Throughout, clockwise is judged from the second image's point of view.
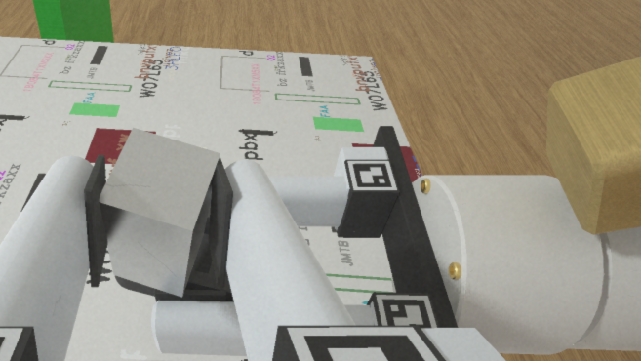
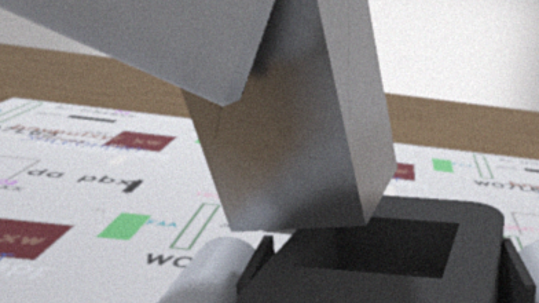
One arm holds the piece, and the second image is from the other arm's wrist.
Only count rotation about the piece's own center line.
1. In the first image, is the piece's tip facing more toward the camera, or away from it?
Away

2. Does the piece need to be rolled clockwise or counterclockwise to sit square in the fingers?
Counterclockwise

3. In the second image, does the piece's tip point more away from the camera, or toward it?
Away
